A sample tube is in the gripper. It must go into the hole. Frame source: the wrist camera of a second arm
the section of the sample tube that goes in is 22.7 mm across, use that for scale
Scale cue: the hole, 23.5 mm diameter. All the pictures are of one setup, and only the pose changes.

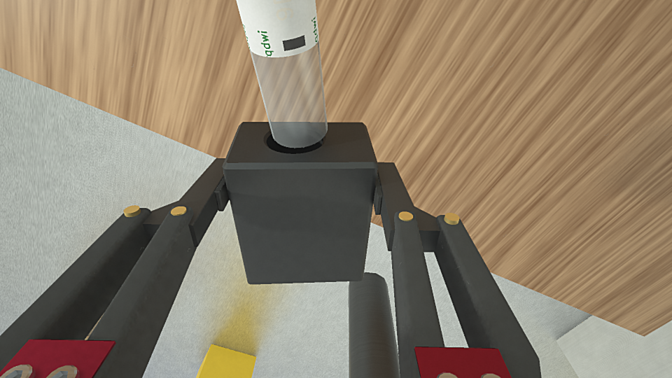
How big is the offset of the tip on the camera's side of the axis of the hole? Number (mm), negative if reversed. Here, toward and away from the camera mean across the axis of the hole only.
0
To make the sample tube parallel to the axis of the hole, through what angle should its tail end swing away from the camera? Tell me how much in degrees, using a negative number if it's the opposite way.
10.8
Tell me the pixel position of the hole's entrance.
[294, 137]

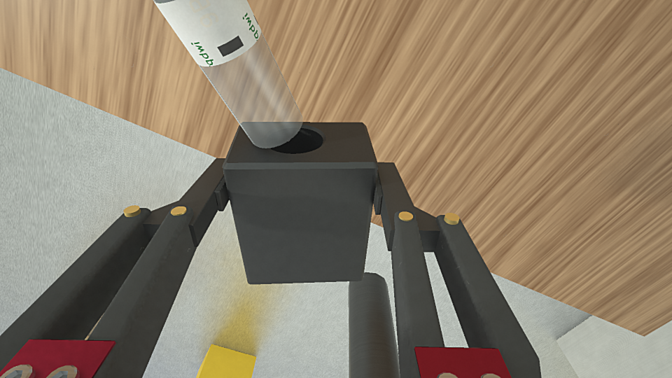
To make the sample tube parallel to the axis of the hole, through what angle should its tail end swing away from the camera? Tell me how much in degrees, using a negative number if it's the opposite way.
12.8
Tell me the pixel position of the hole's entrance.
[294, 137]

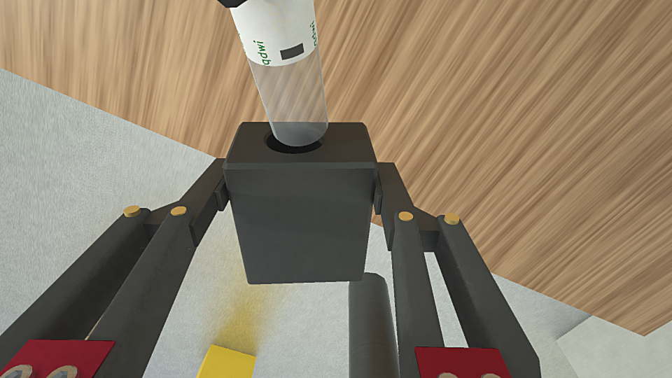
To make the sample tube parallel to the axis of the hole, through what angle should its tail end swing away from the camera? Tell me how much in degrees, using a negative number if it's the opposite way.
20.1
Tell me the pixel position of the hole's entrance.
[294, 137]

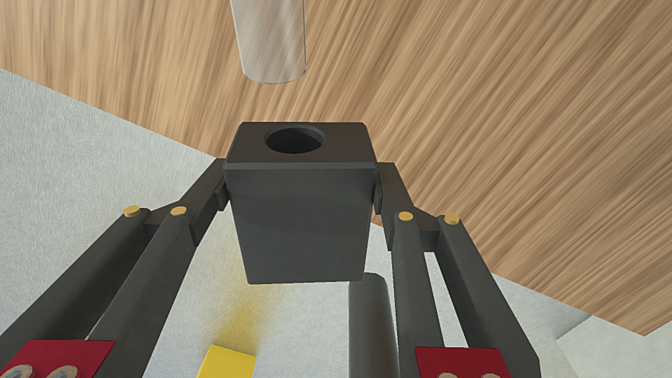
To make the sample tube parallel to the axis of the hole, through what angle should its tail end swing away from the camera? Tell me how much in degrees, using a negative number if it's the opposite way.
7.9
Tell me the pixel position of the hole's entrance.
[294, 137]

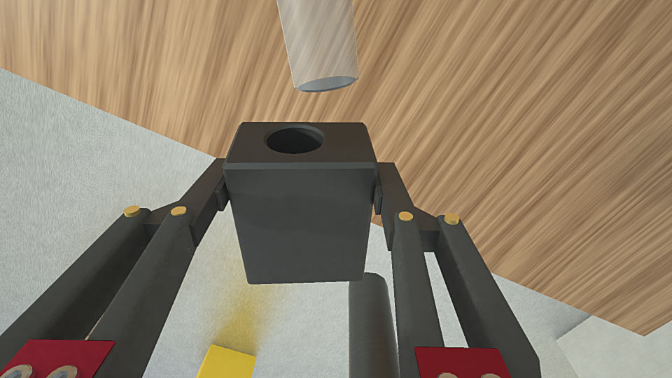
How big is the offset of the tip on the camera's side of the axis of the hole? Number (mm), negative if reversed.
9
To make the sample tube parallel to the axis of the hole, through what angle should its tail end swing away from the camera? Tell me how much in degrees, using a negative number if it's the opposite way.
-6.5
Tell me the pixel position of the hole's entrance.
[294, 137]

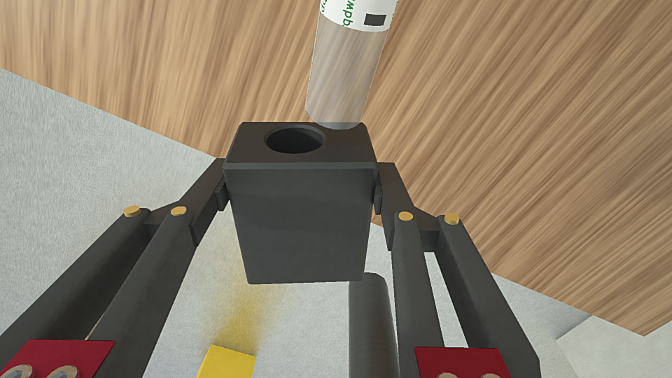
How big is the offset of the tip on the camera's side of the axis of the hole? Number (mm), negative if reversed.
0
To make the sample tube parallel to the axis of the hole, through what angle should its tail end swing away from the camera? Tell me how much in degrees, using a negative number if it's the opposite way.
10.8
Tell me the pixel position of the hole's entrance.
[294, 137]

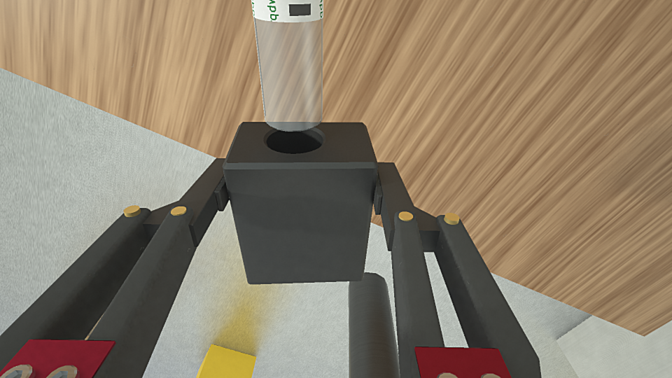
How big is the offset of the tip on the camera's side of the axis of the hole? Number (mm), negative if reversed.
0
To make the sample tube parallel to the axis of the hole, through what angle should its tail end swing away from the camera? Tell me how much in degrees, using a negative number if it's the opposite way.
0.0
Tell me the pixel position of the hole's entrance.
[294, 137]

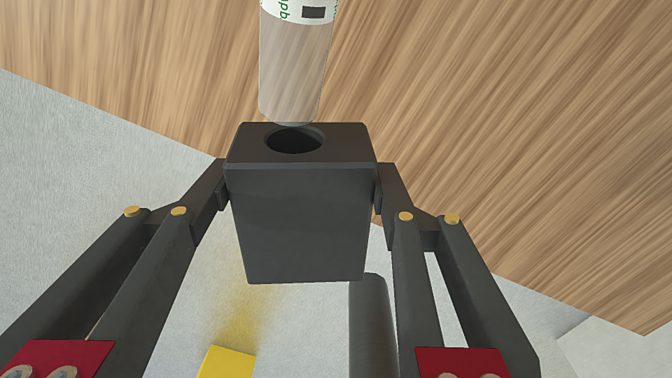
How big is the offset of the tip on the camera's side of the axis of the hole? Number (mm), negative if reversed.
1
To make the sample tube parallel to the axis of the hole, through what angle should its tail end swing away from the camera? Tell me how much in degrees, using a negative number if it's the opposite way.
12.7
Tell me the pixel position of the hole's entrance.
[294, 137]
